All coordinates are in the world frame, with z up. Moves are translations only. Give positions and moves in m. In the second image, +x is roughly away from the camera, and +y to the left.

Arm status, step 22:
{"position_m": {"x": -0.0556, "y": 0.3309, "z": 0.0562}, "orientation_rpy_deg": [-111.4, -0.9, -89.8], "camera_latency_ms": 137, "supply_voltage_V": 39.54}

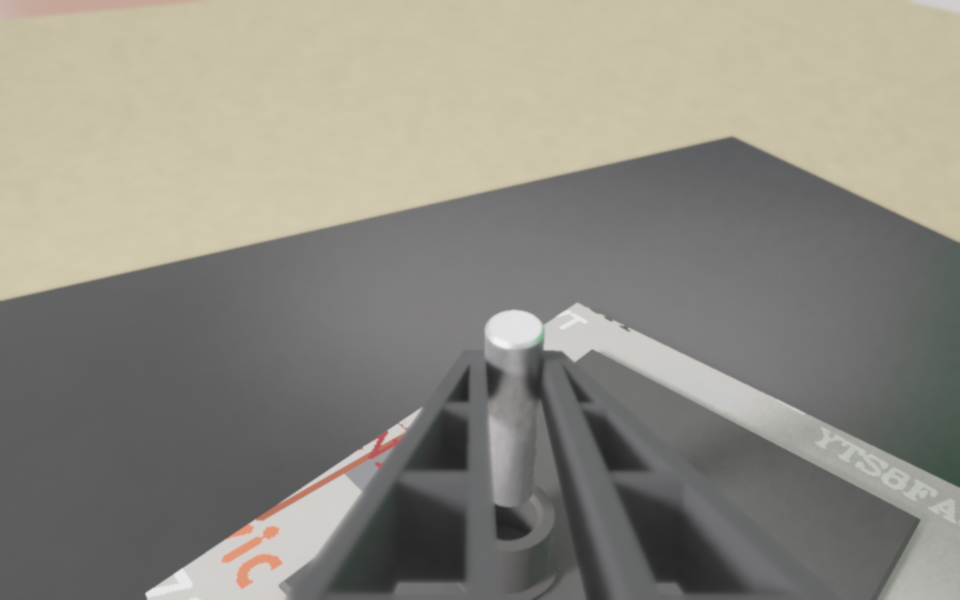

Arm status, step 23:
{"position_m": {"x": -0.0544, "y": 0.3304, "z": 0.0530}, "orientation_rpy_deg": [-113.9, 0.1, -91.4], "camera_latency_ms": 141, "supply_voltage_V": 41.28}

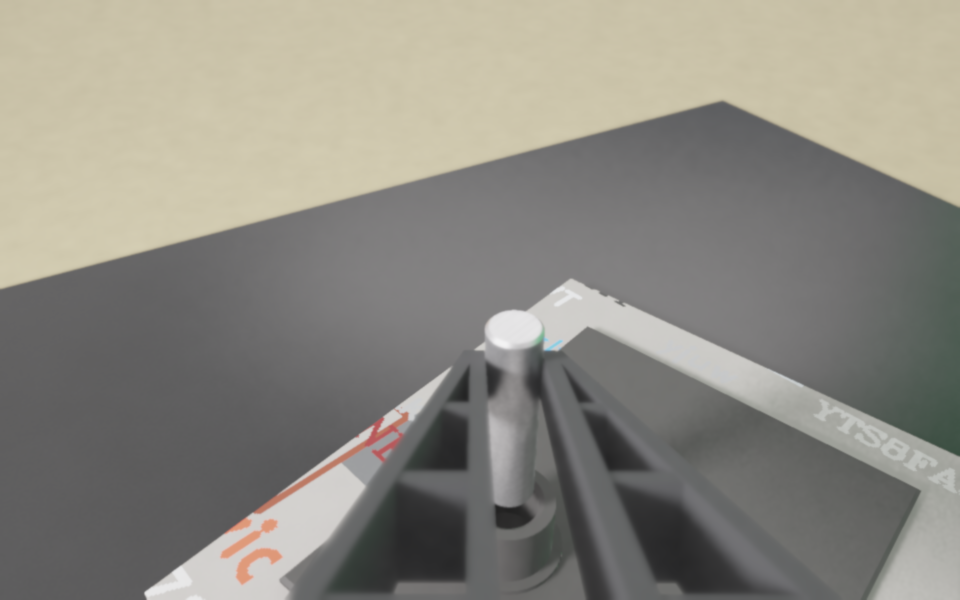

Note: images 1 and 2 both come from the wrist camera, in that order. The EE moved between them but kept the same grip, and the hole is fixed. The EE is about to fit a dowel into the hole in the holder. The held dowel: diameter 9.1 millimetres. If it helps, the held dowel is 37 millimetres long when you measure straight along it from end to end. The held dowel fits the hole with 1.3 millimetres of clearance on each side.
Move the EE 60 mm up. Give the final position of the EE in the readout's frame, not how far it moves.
{"x": -0.0544, "y": 0.3304, "z": 0.1130}
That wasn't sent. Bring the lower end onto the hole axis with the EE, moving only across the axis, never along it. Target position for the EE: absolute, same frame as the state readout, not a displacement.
{"x": -0.0539, "y": 0.3304, "z": 0.0530}
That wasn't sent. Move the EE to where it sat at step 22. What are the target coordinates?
{"x": -0.0556, "y": 0.3309, "z": 0.0562}
